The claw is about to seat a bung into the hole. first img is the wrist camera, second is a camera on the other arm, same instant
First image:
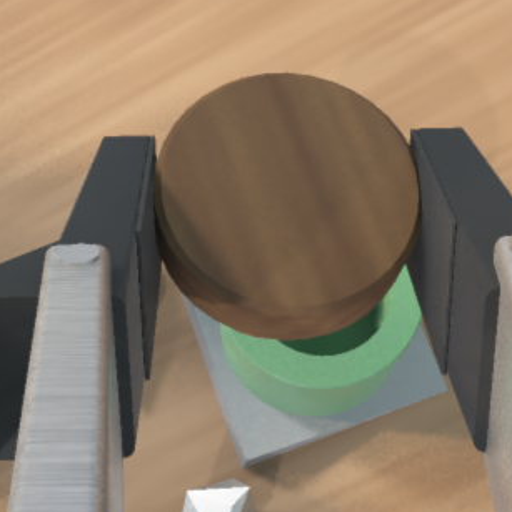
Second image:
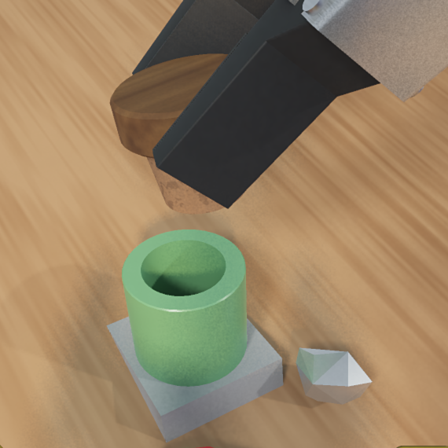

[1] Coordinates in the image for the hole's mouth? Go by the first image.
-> (321, 286)

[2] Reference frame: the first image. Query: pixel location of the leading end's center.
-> (266, 272)

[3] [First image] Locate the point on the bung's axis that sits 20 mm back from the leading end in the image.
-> (281, 219)

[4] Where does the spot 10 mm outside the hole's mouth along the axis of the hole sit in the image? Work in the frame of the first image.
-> (325, 271)

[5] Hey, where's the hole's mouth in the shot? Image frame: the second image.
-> (183, 266)

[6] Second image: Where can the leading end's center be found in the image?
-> (205, 190)

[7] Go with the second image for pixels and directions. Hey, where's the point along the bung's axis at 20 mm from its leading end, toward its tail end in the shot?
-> (190, 122)

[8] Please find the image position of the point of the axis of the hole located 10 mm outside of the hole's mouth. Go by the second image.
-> (180, 241)

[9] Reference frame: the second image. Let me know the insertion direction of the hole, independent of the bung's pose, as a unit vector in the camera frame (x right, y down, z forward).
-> [0.08, 0.78, 0.61]

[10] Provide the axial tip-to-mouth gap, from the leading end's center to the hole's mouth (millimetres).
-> 35 mm

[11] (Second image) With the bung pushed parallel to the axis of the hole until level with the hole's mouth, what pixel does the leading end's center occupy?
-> (211, 286)

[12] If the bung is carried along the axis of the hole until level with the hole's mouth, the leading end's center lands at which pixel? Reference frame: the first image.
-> (262, 321)

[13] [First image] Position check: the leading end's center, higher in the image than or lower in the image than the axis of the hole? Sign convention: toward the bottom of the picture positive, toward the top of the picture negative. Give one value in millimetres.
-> 7

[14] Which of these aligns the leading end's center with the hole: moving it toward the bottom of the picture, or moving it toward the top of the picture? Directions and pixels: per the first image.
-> up

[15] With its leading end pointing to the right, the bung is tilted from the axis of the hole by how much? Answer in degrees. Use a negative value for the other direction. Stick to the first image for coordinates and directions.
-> -5

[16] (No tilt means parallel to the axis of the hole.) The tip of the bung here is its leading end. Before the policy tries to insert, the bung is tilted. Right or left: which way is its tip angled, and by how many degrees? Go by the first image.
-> Left, 5 degrees

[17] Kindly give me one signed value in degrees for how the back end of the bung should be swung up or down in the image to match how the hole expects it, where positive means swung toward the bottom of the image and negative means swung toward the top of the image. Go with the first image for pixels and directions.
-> +6°
